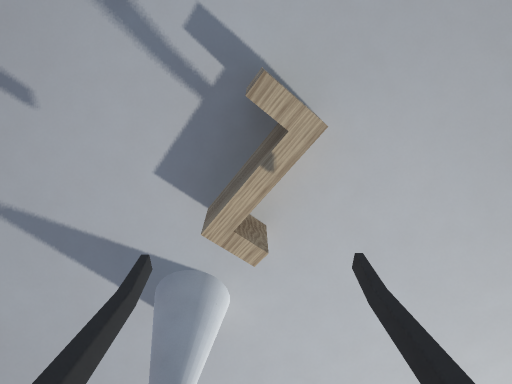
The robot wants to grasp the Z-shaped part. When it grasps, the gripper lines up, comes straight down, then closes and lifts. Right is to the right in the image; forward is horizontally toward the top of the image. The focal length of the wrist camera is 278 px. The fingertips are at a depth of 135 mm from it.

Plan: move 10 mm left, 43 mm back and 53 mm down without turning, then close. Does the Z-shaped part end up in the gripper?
No

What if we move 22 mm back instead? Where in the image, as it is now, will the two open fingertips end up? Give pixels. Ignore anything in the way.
(158, 294) and (346, 293)

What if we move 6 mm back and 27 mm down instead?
(168, 238) and (336, 237)

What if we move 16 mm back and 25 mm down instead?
(169, 253) and (335, 252)

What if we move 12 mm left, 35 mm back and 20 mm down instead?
(152, 284) and (314, 283)

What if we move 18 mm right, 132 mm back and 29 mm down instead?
(214, 366) and (337, 364)
